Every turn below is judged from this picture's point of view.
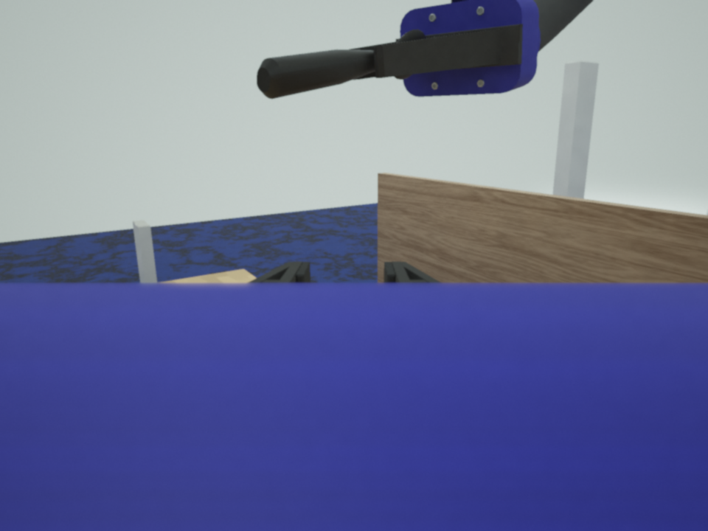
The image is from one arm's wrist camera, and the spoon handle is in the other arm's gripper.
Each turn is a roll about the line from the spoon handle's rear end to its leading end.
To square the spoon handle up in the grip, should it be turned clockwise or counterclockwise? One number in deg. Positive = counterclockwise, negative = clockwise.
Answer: 20
